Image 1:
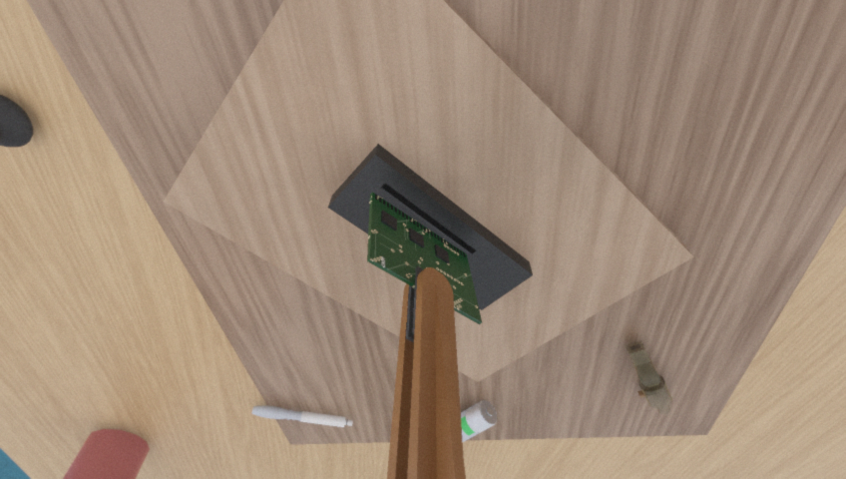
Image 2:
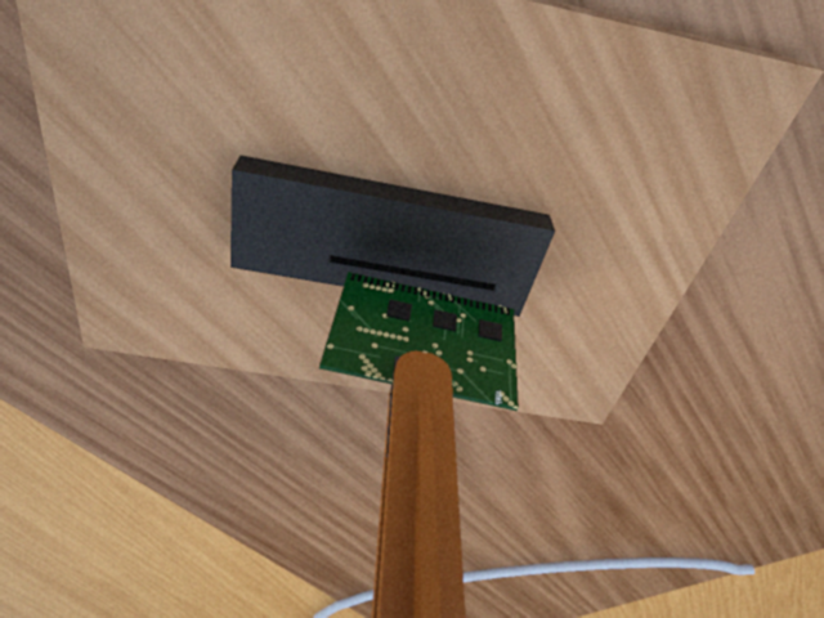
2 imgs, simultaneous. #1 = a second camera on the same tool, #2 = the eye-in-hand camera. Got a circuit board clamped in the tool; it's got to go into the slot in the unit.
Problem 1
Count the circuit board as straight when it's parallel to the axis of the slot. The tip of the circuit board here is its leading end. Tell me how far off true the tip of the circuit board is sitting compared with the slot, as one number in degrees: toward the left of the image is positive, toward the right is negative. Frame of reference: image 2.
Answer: -5°

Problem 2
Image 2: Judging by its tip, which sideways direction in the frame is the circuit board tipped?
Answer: Right

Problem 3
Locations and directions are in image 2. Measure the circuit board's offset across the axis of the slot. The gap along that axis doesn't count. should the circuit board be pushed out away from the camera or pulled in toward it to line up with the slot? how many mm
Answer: pulled in toward the camera, 1 mm

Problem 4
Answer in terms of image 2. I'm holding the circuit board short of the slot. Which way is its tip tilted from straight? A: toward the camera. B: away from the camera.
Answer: A

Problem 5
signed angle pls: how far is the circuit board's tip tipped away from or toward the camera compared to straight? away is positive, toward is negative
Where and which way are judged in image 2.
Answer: -2°

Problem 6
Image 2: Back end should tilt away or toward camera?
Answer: toward

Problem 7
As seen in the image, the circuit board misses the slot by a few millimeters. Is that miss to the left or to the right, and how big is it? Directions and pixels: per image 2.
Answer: To the right, 5 mm

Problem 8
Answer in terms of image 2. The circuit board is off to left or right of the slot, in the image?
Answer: Right
